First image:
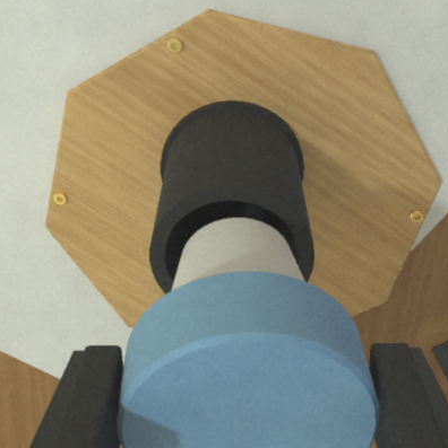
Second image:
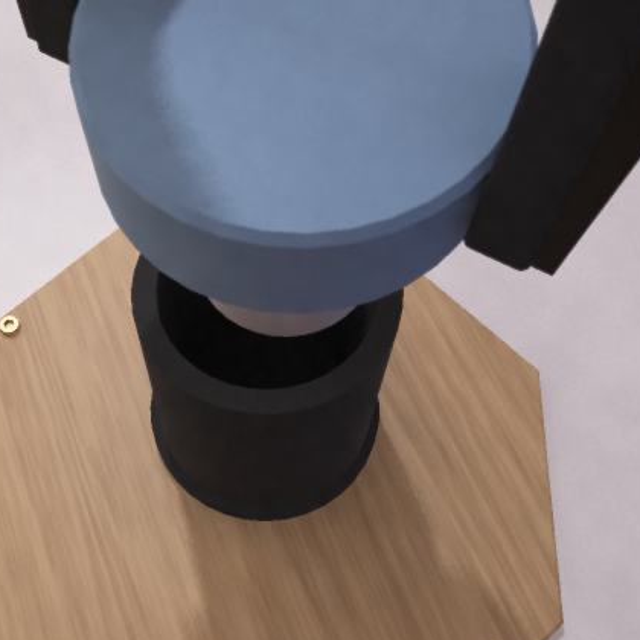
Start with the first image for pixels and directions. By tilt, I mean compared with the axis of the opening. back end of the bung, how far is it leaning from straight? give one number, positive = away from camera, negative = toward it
+3.6°
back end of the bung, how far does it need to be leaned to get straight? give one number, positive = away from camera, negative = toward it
-3.6°
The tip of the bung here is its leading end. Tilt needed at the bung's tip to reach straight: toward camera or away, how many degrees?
Away, 3.6°
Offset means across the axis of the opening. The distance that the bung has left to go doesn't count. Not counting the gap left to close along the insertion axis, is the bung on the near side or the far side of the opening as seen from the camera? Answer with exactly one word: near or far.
near
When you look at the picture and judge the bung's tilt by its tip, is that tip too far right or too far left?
The tip is too far left.
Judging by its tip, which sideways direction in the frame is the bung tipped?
Left
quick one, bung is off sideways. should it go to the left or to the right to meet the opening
to the left
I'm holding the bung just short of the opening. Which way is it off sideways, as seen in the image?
Right.
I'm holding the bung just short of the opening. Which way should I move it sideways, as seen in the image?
Left.
